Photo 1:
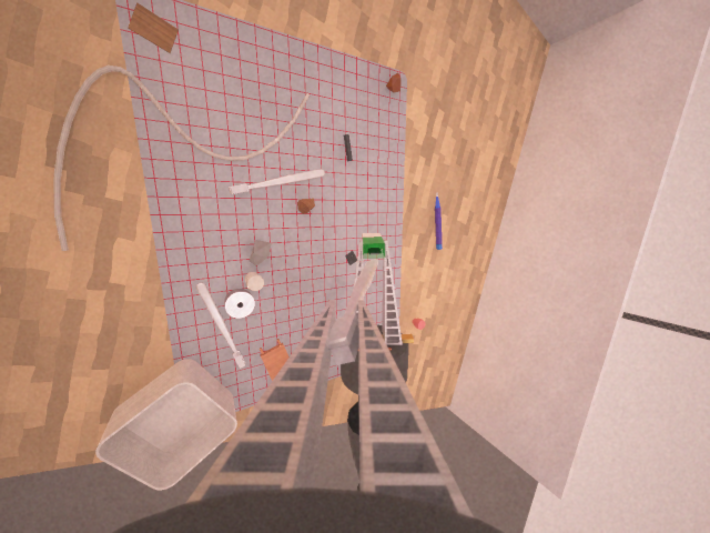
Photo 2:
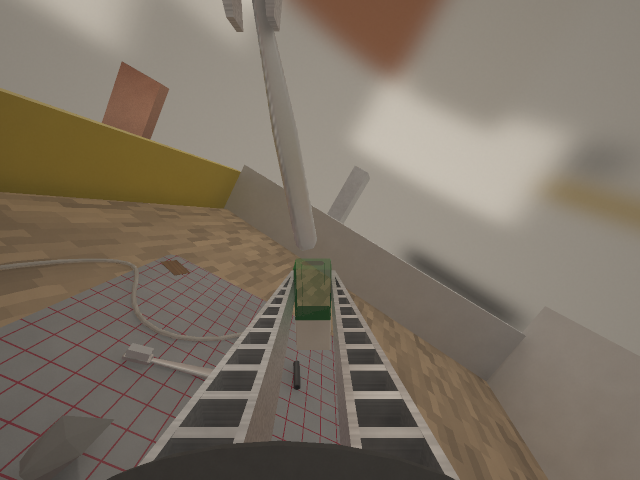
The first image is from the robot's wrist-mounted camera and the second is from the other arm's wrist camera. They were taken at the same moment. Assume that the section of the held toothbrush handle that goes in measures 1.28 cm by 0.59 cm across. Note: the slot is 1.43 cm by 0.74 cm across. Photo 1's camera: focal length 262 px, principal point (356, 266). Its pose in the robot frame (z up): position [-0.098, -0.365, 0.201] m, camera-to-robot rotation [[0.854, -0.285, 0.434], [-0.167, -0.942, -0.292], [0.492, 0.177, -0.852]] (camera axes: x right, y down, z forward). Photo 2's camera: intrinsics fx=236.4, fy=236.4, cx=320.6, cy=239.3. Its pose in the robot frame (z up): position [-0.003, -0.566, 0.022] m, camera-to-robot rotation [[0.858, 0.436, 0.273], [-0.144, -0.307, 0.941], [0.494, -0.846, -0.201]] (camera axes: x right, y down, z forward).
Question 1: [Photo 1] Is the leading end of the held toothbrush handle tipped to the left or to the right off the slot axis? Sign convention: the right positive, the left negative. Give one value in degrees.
9
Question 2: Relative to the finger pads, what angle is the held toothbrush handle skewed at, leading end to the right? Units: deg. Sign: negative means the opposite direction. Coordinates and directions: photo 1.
10
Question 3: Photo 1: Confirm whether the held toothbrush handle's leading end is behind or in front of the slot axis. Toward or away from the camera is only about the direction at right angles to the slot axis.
behind
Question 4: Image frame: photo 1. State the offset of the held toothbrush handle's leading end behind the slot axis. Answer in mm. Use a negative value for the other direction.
6.9
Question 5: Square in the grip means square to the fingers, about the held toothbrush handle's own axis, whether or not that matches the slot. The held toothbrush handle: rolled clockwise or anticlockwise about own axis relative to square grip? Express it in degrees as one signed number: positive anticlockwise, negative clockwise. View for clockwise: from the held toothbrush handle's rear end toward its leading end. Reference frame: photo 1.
21
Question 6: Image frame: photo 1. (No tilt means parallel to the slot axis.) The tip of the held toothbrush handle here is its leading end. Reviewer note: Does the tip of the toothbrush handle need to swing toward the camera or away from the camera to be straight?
The tip needs to swing 4° toward the camera.
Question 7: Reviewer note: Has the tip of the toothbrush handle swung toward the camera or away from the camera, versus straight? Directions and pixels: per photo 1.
The tip has swung 4° away from the camera.
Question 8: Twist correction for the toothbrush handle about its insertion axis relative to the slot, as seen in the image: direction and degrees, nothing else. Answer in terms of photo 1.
clockwise 19°
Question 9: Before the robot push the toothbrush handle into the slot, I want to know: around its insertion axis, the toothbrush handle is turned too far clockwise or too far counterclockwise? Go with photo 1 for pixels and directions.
Too far counterclockwise
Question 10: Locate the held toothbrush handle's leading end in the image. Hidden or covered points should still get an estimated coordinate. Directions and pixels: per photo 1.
(372, 261)
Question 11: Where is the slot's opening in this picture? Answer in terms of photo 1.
(374, 251)
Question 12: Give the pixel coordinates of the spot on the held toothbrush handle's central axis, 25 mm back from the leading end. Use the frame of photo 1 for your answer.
(369, 268)
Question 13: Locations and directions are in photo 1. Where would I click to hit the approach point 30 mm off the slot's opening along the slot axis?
(376, 259)
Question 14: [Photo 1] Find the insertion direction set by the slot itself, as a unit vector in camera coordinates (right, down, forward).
[0.00, -0.30, 0.96]
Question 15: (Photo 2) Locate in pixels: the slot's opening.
(312, 263)
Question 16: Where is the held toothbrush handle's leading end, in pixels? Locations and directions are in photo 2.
(307, 248)
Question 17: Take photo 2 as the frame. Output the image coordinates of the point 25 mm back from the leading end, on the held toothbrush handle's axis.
(299, 205)
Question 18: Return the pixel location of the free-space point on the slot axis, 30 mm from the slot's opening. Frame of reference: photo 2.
(312, 215)
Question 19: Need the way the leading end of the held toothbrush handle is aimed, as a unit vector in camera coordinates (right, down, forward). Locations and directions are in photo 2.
[0.17, 0.95, 0.27]
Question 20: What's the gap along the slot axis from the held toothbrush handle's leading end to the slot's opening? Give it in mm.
12.3 mm
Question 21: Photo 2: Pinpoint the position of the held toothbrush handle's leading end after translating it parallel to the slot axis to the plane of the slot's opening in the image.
(308, 268)
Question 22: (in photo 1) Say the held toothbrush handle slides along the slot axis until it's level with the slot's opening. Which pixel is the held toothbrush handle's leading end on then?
(371, 258)
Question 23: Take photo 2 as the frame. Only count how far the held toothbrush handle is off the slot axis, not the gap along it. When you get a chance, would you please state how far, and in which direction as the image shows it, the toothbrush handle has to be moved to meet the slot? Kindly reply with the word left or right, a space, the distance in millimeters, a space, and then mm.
right 2.9 mm
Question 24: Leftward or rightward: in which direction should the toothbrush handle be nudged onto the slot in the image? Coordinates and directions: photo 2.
Rightward
